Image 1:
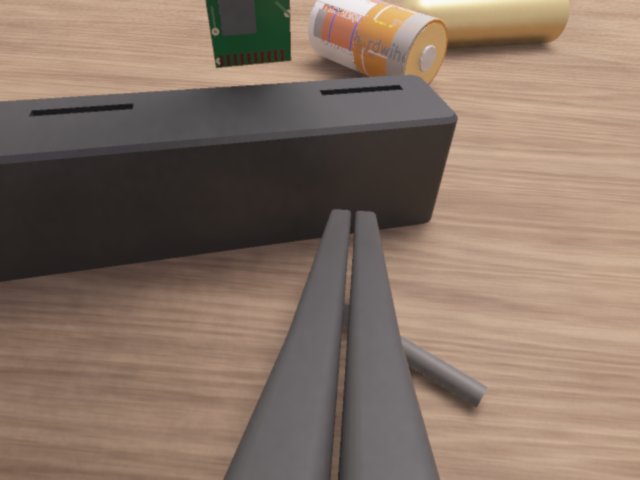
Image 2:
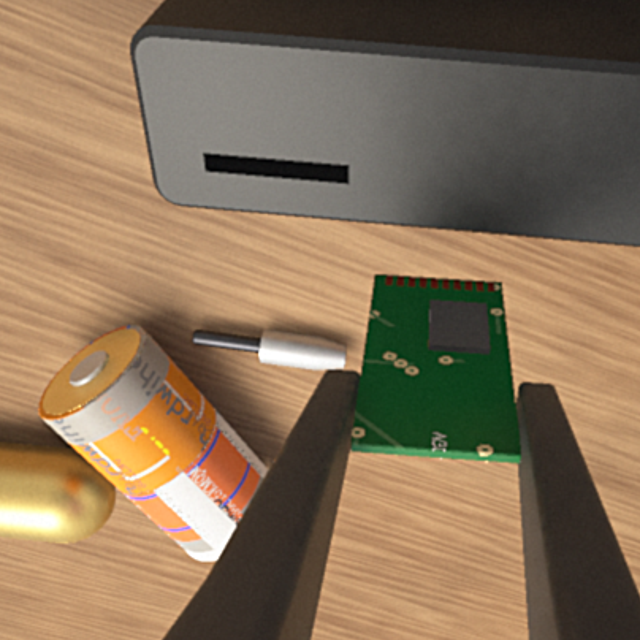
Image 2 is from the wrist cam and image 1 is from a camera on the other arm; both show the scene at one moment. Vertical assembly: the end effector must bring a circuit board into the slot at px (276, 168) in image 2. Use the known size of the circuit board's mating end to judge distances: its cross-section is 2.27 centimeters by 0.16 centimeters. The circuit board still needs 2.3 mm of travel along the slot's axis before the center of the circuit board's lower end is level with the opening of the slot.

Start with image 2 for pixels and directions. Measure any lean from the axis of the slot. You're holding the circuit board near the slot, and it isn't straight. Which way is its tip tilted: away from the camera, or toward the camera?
away
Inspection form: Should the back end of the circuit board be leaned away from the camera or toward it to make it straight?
The back end should be leaned 7° away from the camera.
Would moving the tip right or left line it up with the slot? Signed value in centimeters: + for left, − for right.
3.15
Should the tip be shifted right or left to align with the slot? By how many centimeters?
left, 3.15 cm
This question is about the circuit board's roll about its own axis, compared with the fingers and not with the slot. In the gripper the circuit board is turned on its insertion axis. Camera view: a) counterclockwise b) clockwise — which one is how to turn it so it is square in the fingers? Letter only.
a
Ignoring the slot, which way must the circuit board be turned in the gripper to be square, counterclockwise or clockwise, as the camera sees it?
It must be turned counterclockwise in the gripper.
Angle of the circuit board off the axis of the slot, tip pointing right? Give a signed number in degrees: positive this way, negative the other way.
-1
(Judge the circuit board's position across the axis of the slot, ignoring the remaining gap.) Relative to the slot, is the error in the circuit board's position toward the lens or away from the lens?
Away from the lens
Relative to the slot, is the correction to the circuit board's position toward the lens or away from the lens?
Toward the lens
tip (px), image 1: [253, 63]
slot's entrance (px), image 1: [361, 89]
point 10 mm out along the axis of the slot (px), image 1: [365, 54]
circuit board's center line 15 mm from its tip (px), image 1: [249, 12]
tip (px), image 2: [437, 281]
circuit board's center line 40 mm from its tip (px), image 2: [436, 419]
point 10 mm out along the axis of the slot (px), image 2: [263, 198]
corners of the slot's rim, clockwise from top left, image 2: [202, 152], [349, 165], [349, 184], [205, 171]
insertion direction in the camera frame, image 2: [0.10, -0.71, 0.70]
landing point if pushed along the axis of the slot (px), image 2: [438, 273]
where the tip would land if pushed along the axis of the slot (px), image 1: [254, 71]
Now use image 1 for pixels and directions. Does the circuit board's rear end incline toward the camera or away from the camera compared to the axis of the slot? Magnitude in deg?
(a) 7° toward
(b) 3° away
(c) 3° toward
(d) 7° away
a
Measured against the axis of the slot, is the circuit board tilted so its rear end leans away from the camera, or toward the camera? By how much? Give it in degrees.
toward, 7°
